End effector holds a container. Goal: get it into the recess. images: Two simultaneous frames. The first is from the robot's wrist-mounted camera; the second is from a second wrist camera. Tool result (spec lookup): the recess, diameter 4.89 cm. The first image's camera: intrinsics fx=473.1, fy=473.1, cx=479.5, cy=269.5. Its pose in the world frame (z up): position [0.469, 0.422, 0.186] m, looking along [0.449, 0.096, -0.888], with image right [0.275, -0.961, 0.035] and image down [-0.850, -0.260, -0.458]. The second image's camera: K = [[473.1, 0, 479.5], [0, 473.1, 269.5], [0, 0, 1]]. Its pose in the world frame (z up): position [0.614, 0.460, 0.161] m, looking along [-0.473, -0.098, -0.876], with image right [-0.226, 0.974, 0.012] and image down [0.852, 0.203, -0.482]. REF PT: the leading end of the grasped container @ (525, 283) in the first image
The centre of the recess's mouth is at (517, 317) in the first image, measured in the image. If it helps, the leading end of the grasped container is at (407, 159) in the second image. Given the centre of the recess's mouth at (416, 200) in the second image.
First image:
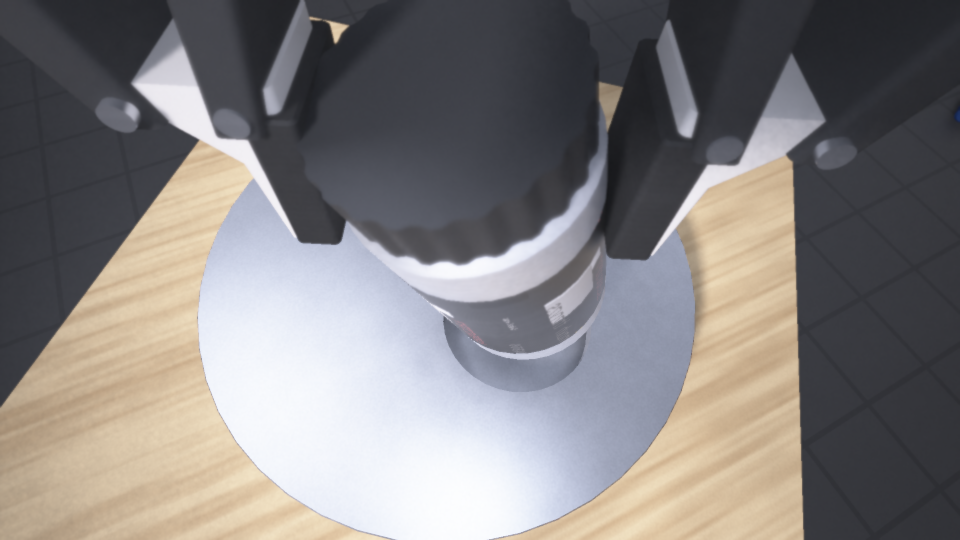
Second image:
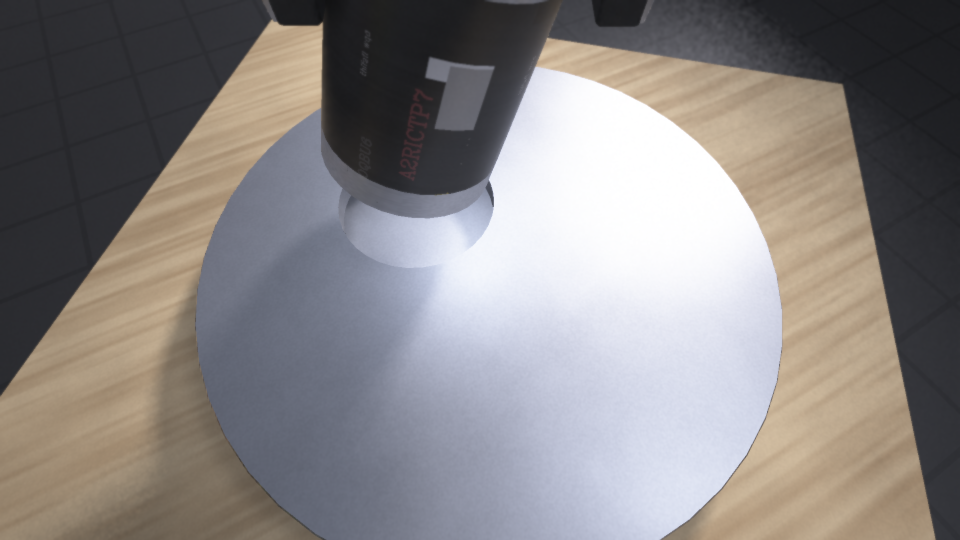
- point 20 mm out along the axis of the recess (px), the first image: (524, 292)
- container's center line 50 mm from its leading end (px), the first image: (487, 199)
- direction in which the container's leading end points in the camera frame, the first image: [0.24, 0.35, 0.90]
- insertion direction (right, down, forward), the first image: [-0.03, 0.46, 0.89]
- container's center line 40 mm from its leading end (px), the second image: (438, 15)
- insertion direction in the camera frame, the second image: [-0.01, 0.48, 0.88]
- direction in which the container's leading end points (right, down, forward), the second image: [-0.28, 0.56, 0.78]
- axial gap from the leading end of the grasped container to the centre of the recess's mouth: 21.4 mm
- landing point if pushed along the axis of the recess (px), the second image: (416, 206)
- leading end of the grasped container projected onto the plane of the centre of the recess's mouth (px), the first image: (517, 311)
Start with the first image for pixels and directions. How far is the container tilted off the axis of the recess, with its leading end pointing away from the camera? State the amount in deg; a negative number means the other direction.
+10
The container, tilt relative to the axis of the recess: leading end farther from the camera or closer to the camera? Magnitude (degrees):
farther, 10°
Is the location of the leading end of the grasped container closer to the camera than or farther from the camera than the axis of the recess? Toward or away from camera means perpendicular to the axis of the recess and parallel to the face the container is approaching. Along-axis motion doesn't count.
farther
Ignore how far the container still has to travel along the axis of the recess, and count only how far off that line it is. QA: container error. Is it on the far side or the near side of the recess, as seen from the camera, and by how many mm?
Far side, 2.3 mm
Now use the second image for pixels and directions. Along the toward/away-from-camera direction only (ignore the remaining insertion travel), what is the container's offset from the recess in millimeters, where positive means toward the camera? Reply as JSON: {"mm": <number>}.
{"mm": 2.3}
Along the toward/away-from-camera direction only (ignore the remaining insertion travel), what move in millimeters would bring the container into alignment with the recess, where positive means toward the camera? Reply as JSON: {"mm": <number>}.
{"mm": -2.3}
